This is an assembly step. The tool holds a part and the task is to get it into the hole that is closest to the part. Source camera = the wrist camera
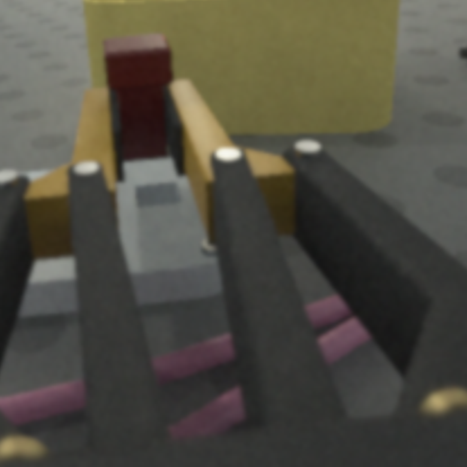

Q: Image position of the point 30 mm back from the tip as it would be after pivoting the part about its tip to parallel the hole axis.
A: (135, 48)

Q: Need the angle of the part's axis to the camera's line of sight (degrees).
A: 65°

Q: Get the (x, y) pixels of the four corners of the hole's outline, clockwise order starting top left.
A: (134, 185), (176, 181), (182, 202), (137, 207)

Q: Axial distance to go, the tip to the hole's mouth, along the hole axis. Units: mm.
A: 13 mm

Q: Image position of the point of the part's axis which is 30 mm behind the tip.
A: (135, 48)

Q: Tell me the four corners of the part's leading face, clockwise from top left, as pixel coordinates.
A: (124, 146), (161, 142), (165, 158), (125, 162)

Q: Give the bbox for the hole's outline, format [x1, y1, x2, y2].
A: [134, 181, 182, 207]

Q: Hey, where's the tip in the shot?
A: (144, 152)

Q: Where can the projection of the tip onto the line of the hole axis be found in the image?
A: (154, 153)

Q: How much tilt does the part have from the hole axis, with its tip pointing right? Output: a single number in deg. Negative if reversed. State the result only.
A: 0

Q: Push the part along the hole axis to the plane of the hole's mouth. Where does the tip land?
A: (147, 192)

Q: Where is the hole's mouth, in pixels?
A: (157, 193)
